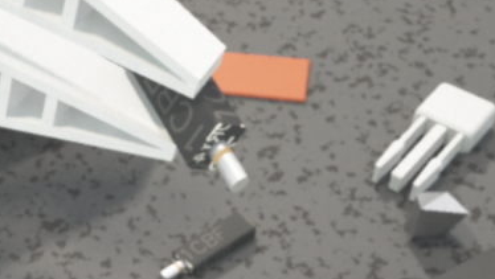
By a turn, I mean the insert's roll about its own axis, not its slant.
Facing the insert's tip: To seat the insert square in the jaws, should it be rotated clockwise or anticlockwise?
Anticlockwise
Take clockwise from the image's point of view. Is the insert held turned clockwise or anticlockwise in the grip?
Clockwise
